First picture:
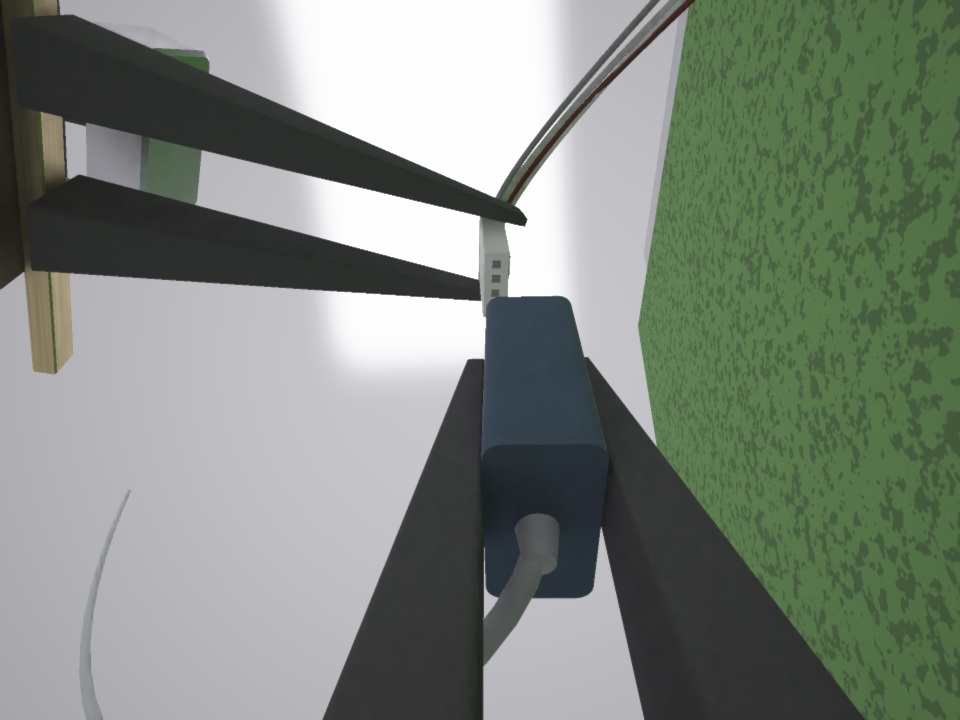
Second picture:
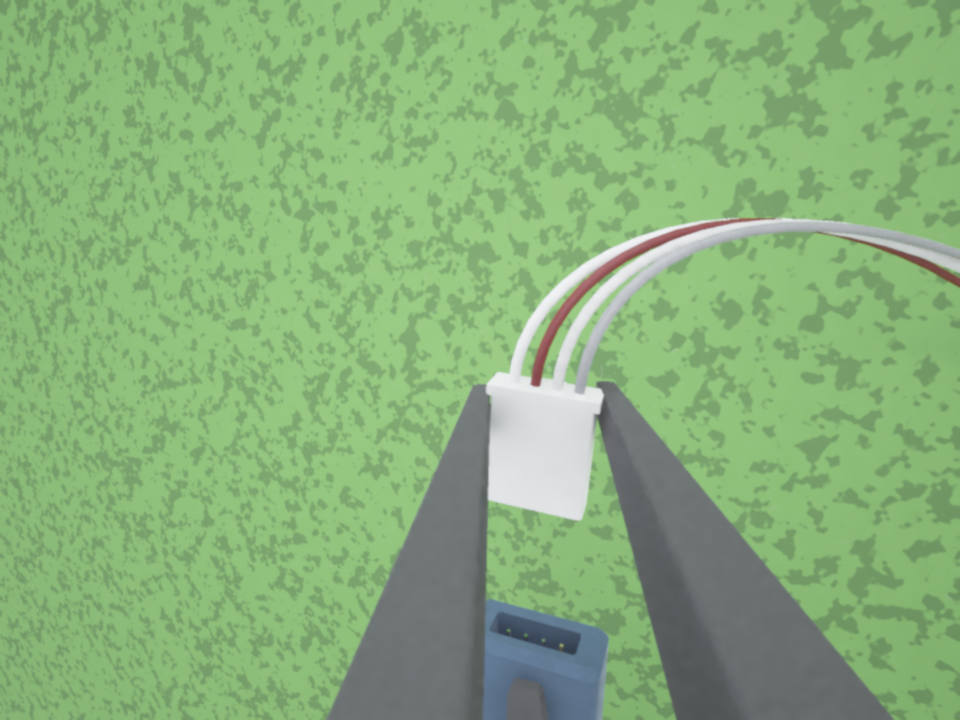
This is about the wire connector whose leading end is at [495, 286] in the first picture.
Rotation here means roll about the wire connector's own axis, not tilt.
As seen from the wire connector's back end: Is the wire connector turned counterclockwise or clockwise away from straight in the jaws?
clockwise
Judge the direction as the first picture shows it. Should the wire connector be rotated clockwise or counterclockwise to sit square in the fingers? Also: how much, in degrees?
16° clockwise
